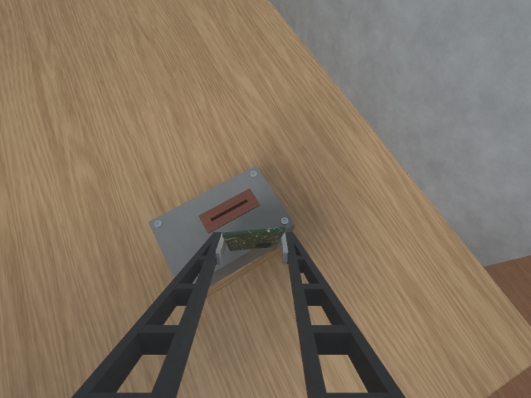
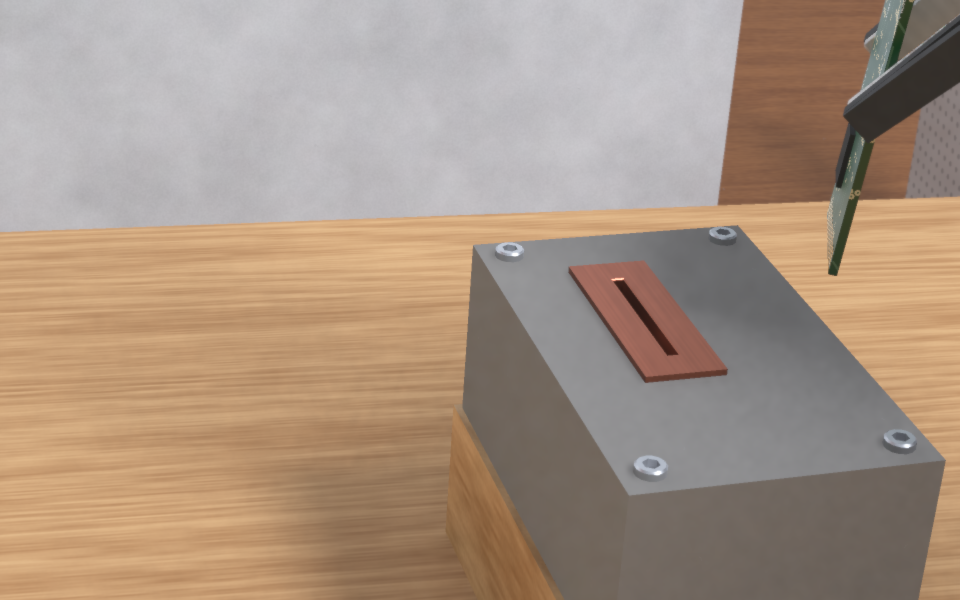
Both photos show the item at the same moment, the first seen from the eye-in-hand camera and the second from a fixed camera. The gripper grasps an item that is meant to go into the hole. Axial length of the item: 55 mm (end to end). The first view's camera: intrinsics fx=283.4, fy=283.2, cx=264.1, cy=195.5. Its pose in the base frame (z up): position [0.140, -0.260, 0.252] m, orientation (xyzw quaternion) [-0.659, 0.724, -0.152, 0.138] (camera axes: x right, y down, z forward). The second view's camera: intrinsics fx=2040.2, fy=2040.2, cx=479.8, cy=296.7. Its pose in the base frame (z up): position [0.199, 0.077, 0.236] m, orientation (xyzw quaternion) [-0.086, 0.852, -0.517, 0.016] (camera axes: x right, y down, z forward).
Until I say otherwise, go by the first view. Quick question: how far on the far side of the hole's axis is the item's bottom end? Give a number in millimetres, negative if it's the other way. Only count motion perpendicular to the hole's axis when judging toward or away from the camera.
-33.1
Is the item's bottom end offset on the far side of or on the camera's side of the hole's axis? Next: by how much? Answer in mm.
33.1 mm to the camera's side
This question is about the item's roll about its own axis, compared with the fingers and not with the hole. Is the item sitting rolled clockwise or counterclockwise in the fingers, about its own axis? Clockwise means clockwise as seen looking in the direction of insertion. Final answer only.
Counterclockwise
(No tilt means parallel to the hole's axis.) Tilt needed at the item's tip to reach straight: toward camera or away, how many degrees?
Toward, 6.5°
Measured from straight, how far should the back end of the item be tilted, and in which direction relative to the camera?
6.5°, away from the camera
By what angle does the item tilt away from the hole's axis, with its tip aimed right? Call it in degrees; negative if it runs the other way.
-1.3
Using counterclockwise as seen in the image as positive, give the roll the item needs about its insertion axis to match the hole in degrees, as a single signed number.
25.0
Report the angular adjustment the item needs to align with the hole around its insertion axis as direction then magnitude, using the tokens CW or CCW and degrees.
CCW 25.0
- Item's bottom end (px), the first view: (252, 247)
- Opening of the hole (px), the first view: (229, 210)
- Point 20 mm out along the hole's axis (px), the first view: (225, 198)
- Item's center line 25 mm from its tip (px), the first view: (253, 241)
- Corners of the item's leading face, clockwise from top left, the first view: (230, 248), (274, 244), (275, 247), (230, 251)
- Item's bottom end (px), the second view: (831, 244)
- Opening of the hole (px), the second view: (644, 315)
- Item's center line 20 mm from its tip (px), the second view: (860, 141)
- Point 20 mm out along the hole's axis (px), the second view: (656, 213)
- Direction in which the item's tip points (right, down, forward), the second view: [-0.17, 0.88, 0.44]
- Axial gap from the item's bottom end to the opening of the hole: 11.6 mm
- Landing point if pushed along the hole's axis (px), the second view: (822, 301)
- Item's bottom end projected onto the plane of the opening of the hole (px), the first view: (253, 252)
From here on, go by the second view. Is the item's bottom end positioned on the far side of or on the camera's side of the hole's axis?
Far side
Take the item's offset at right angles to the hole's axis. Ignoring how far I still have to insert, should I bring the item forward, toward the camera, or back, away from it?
I should bring it forward.
